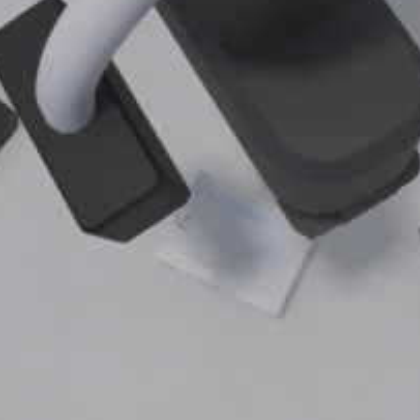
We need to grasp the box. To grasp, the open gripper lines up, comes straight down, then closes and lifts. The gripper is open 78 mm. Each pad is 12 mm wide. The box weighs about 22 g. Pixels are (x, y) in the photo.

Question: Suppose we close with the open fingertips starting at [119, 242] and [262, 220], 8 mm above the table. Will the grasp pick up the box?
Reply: No.
